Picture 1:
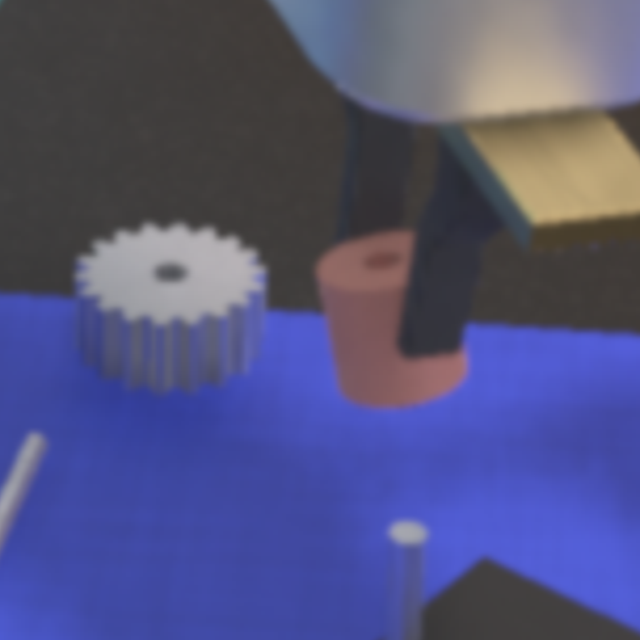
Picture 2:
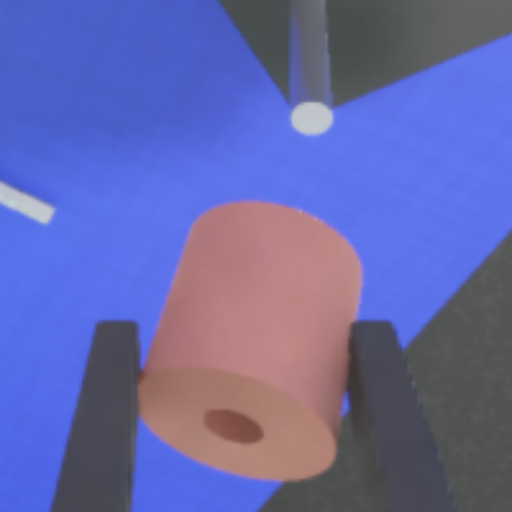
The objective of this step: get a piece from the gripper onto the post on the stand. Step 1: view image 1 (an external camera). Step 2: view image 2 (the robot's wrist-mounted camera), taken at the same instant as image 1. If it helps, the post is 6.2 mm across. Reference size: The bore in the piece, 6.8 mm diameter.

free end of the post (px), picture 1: [408, 532]
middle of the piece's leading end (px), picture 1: [403, 377]
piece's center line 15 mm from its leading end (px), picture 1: [389, 297]
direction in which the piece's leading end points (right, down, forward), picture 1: [0.16, 0.92, 0.36]
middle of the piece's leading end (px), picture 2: [274, 258]
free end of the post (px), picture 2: [311, 118]
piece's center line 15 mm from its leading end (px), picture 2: [246, 368]
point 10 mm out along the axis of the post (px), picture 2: [313, 162]
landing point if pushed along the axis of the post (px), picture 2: [276, 118]
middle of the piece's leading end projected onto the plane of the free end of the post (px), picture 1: [395, 515]
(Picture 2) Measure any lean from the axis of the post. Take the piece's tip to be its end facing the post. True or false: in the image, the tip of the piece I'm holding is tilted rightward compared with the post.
True
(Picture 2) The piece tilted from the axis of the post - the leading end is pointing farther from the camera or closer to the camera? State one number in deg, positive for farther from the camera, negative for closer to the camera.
-8
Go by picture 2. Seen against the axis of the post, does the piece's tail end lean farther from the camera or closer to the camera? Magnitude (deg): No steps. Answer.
8° farther
